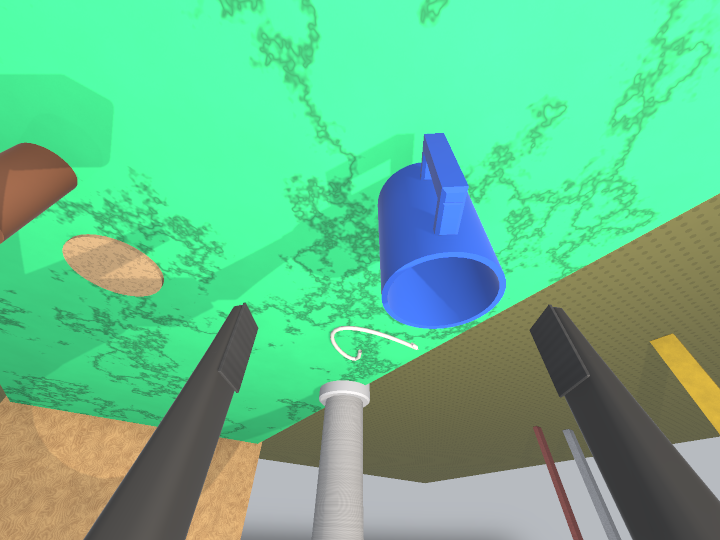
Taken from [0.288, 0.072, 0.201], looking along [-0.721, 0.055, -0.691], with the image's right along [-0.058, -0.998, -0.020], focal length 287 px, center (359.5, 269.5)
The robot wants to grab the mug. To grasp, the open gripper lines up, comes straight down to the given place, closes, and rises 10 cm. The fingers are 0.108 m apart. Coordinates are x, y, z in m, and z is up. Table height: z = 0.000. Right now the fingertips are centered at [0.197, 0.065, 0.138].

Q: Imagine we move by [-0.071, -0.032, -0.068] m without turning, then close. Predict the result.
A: It slips out as the fingers close.
